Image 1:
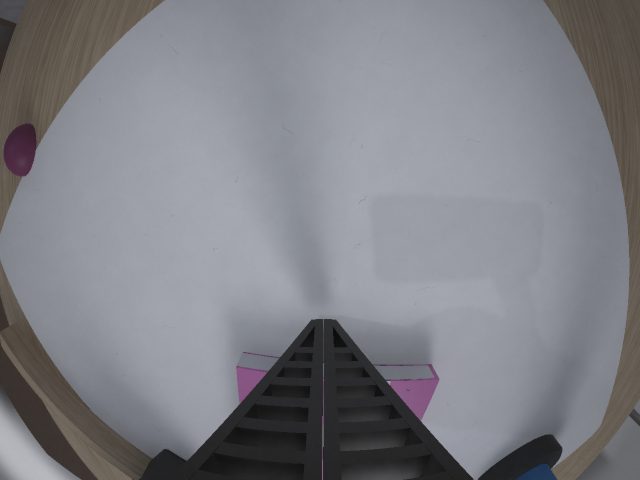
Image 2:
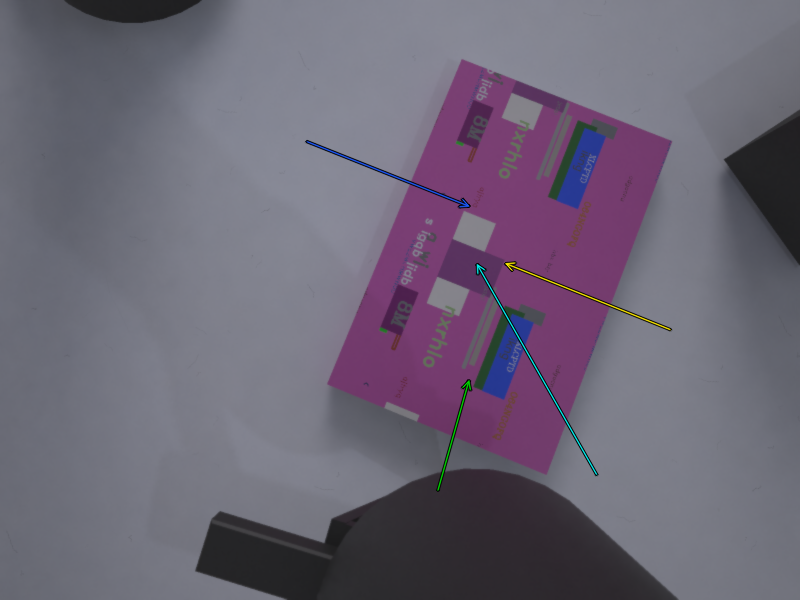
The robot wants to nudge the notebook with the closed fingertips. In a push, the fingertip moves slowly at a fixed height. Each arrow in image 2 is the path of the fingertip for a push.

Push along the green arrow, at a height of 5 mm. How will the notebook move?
It slides along with almost no turn.
